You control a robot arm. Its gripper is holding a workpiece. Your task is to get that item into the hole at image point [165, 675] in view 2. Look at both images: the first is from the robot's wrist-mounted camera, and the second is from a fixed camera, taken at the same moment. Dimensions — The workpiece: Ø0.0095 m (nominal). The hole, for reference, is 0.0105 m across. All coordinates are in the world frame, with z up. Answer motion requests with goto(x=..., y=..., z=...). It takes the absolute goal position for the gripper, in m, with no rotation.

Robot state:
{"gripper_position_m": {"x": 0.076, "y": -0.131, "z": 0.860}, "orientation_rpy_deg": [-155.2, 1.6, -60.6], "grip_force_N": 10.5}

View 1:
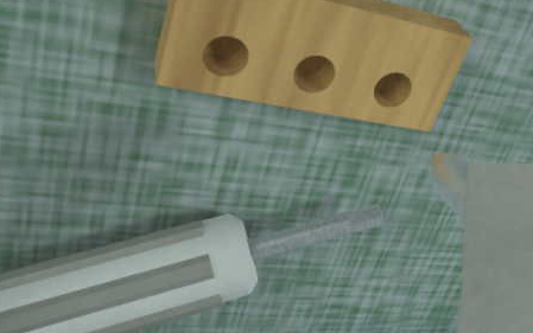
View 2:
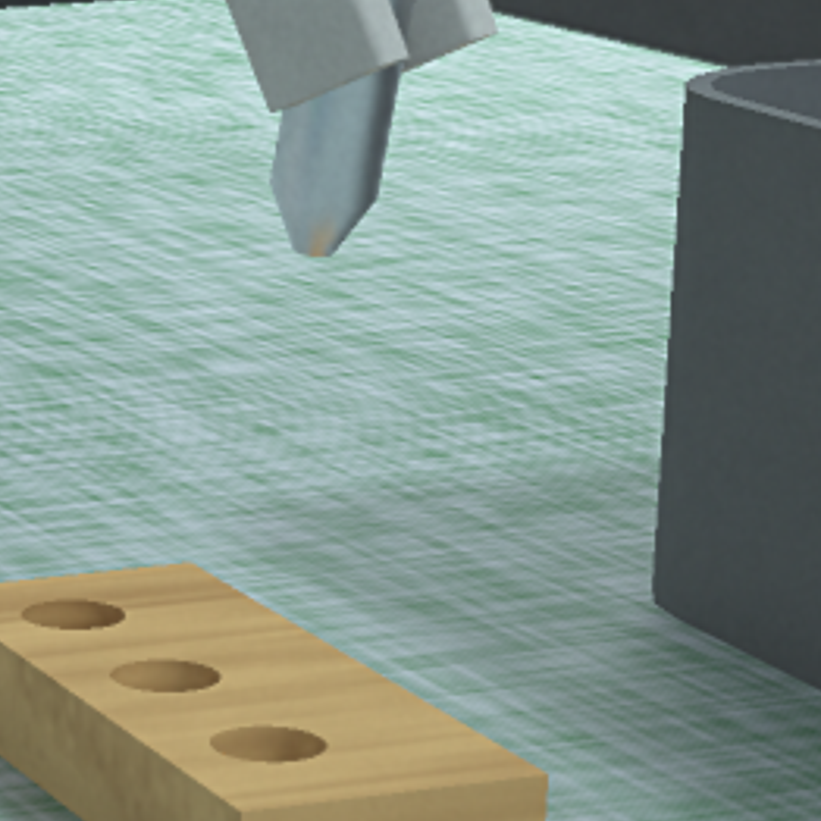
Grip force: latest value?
10.5 N

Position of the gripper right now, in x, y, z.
{"x": 0.076, "y": -0.131, "z": 0.860}
